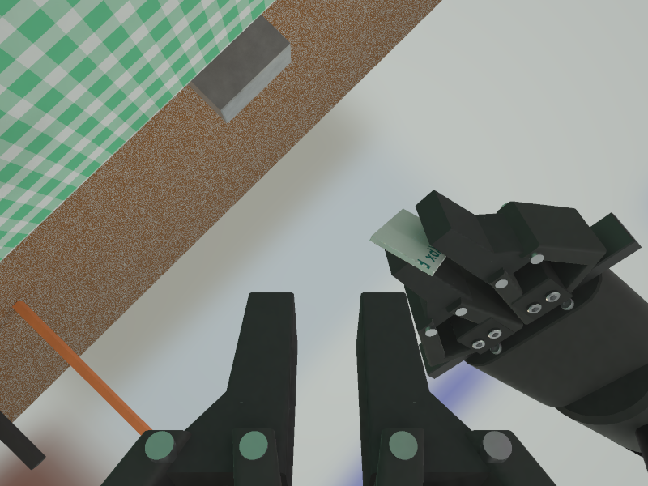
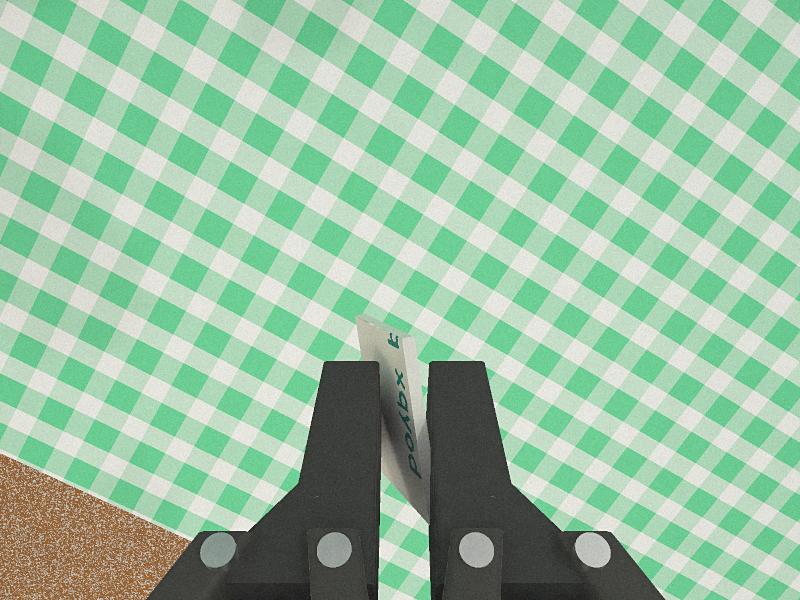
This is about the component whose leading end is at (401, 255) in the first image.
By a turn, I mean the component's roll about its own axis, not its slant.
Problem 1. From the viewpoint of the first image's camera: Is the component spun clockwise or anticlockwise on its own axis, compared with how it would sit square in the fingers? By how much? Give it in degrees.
Anticlockwise, 22°
